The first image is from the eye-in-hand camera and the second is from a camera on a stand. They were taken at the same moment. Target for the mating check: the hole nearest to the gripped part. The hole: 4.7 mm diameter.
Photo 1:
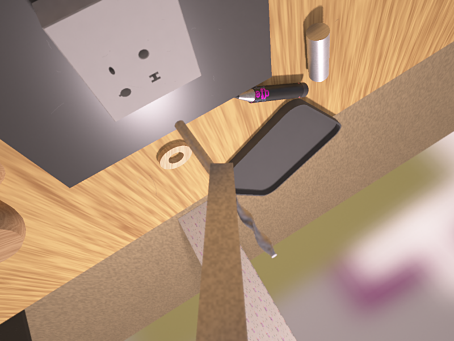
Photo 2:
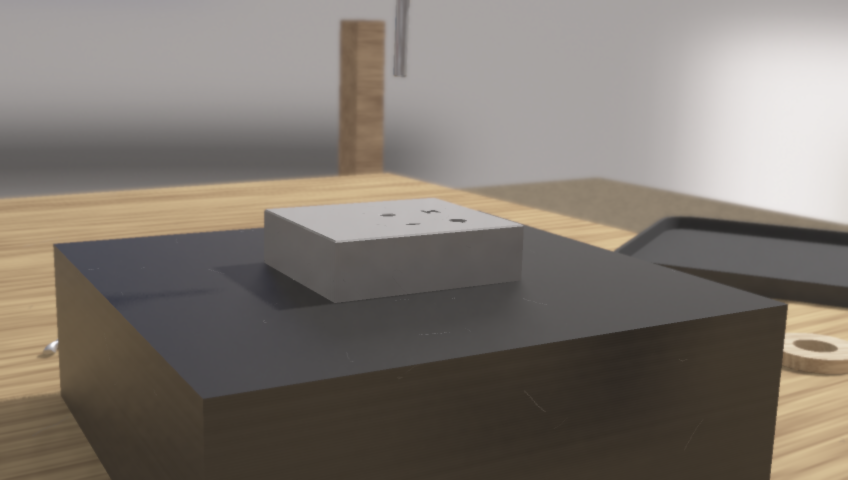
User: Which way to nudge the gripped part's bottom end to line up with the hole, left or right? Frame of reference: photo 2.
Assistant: left
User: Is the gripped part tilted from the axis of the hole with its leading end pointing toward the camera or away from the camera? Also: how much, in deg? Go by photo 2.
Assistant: toward, 5°
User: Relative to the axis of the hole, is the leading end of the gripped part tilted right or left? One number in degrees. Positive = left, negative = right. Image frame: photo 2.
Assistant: 1
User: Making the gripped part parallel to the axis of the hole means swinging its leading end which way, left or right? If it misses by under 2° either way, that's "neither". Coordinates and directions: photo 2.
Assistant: neither
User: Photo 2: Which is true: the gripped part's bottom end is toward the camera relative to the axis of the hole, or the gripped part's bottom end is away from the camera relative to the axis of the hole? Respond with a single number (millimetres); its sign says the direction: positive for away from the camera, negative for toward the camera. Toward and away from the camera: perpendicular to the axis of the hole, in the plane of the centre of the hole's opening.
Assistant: -1.4
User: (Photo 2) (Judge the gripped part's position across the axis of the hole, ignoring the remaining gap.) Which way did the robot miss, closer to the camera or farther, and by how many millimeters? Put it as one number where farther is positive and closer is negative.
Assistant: -1.4 mm
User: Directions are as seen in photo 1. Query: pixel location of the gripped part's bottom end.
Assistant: [178, 123]
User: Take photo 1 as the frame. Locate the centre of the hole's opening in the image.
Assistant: [143, 54]
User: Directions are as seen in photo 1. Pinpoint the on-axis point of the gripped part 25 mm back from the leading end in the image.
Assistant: [213, 171]
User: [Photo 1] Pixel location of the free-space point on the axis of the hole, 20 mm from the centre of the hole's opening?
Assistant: [162, 83]
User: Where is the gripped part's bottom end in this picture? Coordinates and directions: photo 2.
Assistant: [400, 76]
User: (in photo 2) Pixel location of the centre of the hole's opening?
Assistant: [387, 214]
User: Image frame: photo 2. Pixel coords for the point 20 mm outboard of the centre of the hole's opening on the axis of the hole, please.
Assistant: [388, 147]
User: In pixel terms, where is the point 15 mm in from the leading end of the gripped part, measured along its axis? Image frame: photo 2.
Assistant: [402, 23]
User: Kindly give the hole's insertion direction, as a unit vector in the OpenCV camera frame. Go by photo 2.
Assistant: [-0.03, 0.98, 0.20]
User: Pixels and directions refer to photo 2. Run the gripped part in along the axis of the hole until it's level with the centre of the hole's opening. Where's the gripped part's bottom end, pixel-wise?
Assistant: [397, 215]
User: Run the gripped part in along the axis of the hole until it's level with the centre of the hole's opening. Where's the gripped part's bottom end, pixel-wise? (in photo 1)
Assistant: [140, 60]
